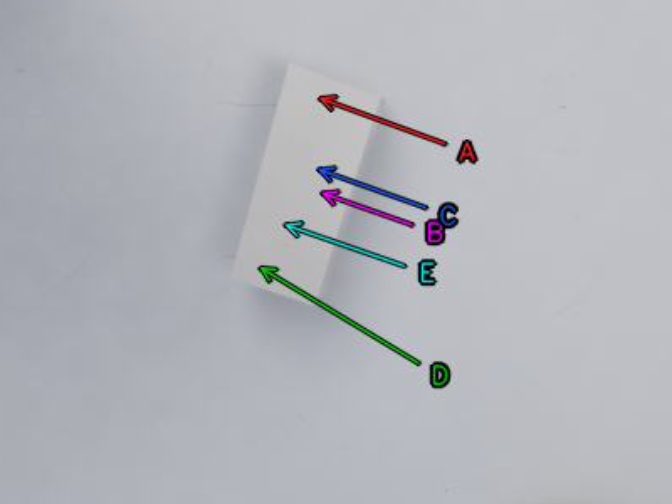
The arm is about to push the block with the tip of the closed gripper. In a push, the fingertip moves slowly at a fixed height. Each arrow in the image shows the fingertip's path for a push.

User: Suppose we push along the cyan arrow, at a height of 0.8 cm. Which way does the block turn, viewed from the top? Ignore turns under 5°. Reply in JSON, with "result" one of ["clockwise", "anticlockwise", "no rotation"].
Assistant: {"result": "clockwise"}
